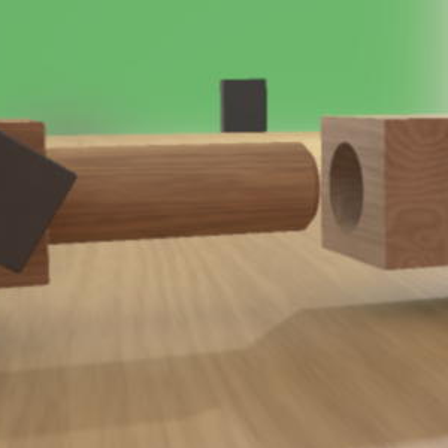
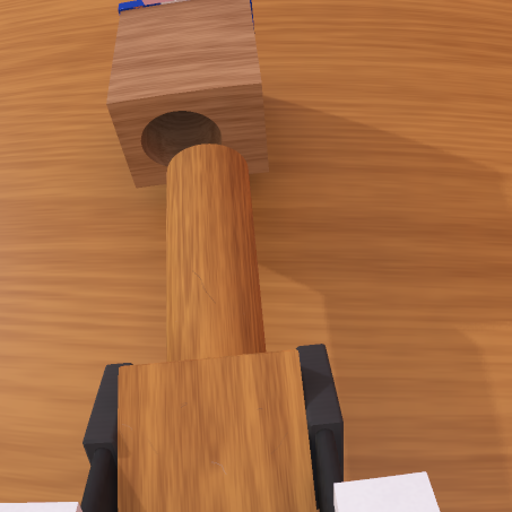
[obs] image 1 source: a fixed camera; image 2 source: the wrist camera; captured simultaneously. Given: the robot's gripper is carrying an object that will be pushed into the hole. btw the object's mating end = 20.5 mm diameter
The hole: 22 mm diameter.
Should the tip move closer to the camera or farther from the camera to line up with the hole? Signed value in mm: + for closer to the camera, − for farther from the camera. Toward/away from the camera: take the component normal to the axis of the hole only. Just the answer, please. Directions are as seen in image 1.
-7.0
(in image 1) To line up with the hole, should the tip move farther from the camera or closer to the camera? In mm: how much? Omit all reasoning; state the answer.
7.0 mm farther
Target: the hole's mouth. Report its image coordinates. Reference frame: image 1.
(345, 187)
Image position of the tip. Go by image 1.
(307, 185)
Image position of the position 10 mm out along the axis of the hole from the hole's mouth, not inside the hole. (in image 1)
(306, 189)
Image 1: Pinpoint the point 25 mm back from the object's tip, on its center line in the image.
(201, 190)
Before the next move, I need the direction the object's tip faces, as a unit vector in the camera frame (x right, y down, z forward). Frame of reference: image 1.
[0.94, -0.04, 0.35]
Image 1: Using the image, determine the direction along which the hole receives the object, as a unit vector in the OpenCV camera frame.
[0.94, -0.04, 0.35]
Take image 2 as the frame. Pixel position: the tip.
(207, 166)
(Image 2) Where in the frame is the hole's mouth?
(181, 140)
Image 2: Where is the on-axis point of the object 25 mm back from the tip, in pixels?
(210, 246)
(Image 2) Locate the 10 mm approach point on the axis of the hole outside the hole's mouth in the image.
(181, 167)
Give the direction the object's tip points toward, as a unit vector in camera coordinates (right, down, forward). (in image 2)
[-0.07, -0.88, 0.46]
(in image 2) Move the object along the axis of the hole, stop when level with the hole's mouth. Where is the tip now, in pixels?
(206, 134)
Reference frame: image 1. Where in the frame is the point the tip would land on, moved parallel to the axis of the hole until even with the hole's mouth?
(356, 183)
